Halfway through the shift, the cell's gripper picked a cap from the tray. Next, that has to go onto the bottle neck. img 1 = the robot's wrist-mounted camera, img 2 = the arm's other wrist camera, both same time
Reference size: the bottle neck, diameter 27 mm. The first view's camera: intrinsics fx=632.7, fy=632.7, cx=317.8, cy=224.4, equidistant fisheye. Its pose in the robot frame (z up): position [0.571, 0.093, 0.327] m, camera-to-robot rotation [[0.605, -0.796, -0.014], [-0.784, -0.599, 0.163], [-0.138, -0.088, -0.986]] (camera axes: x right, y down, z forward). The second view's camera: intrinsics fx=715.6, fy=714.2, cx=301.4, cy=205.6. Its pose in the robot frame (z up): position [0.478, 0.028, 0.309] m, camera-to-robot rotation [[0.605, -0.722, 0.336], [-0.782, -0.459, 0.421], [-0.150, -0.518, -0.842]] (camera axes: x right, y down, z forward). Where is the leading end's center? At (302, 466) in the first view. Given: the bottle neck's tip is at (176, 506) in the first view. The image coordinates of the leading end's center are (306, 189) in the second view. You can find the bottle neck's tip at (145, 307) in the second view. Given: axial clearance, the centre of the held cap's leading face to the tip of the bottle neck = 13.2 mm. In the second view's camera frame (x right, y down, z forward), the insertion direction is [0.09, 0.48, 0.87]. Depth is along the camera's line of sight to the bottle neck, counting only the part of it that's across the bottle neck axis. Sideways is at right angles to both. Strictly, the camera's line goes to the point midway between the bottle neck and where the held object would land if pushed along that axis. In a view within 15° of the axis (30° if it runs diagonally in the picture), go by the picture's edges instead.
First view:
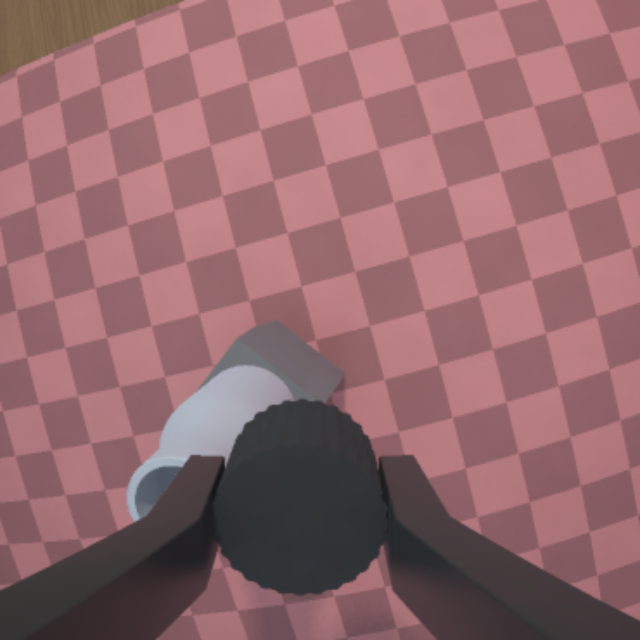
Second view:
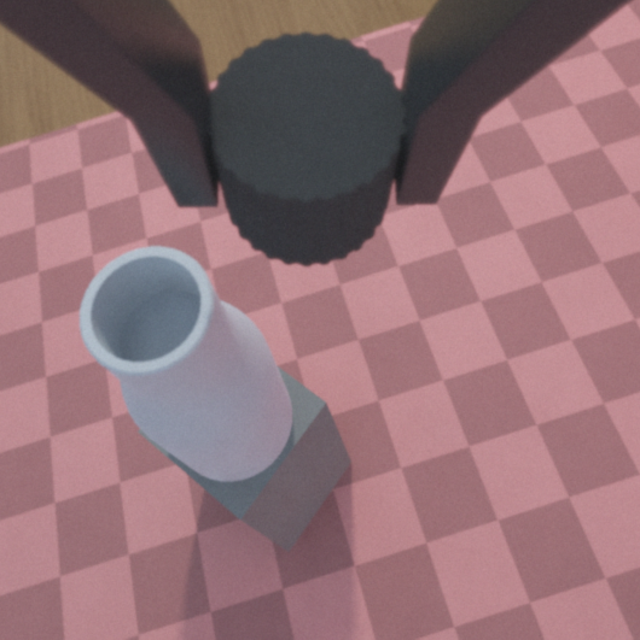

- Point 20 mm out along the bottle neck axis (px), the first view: (150, 539)
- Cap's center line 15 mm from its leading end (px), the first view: (301, 496)
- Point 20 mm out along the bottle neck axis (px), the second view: (113, 265)
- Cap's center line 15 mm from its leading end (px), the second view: (306, 150)
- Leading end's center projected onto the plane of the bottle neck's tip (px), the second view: (312, 222)
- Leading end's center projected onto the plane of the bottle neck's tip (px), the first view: (308, 448)
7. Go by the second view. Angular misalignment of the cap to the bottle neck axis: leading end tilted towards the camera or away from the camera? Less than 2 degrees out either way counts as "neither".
Away
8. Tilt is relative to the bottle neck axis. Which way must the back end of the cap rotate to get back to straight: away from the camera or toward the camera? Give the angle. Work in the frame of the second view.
Away from the camera, 5°
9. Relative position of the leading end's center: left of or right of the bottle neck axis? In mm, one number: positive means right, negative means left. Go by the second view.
+37.1
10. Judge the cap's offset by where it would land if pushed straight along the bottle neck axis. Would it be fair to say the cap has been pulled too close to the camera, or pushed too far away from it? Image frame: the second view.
pushed
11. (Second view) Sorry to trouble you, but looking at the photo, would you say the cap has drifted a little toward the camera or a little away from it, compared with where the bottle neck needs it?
away
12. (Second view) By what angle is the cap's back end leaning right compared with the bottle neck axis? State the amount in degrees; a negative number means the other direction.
+3
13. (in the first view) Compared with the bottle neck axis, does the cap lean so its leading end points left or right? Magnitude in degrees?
5 degrees left
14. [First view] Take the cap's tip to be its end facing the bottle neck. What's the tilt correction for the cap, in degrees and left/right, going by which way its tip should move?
5° right
